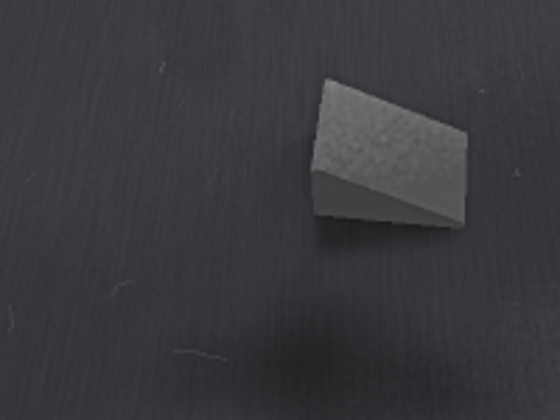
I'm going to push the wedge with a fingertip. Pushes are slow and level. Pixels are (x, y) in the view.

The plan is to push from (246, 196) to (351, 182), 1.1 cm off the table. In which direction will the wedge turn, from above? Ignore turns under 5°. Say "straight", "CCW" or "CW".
CCW
